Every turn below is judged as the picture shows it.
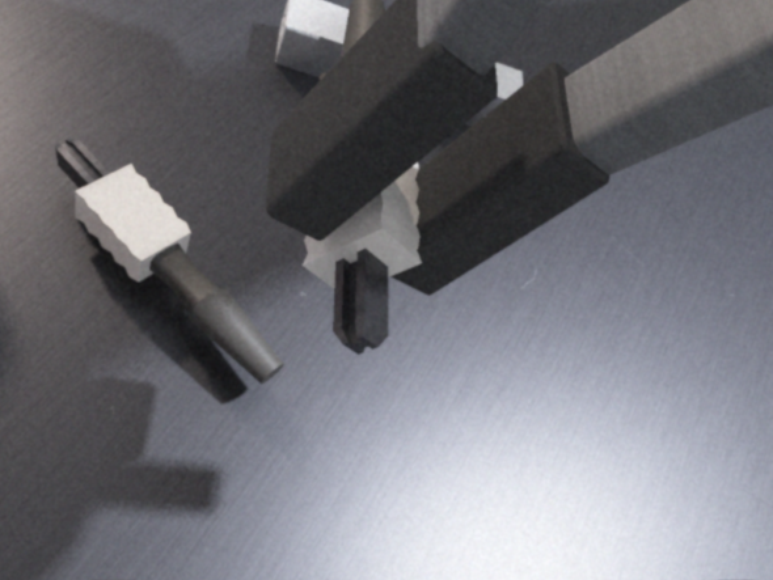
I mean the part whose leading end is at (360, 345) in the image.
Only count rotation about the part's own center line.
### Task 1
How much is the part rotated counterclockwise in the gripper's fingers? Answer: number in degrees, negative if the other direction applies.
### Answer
-14
